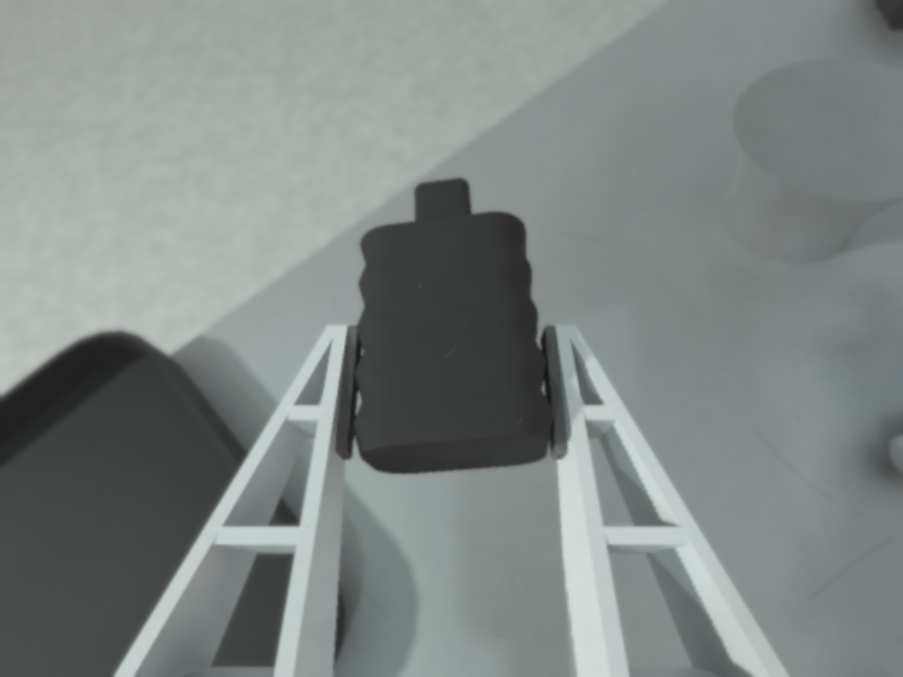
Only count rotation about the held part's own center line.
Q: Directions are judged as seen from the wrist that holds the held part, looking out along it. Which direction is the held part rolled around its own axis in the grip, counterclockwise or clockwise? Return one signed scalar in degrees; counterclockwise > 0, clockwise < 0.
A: 7

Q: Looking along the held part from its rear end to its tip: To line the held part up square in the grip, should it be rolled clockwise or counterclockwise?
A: Clockwise
